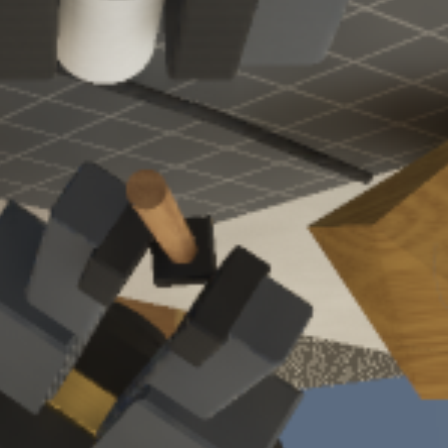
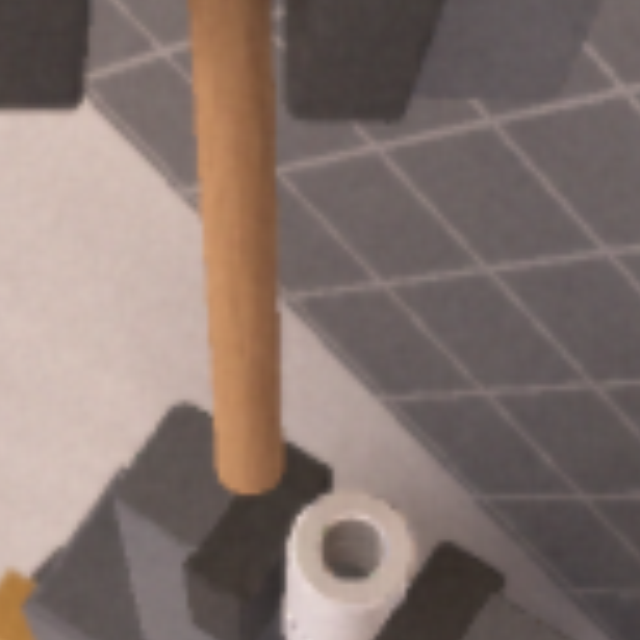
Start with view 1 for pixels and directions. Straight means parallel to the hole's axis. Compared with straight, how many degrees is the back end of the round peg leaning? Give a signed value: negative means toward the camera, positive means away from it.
+16.6°
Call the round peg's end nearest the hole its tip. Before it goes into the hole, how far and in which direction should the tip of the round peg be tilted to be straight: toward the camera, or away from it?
16.6° away from the camera
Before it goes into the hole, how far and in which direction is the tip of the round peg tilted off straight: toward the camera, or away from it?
16.6° toward the camera
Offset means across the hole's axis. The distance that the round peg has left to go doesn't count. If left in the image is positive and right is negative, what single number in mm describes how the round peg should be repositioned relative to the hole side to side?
+6.7 mm
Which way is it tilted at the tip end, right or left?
left
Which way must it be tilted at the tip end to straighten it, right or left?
right
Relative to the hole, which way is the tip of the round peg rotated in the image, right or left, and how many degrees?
Left, 8.4 degrees
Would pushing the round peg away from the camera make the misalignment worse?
No
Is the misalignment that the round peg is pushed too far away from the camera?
No
